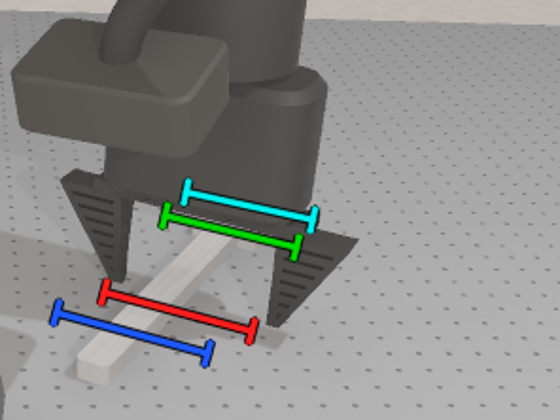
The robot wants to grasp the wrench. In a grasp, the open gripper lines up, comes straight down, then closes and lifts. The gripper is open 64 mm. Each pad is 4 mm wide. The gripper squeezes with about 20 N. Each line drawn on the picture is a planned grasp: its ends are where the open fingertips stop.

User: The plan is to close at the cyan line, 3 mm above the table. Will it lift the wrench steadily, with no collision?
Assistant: No
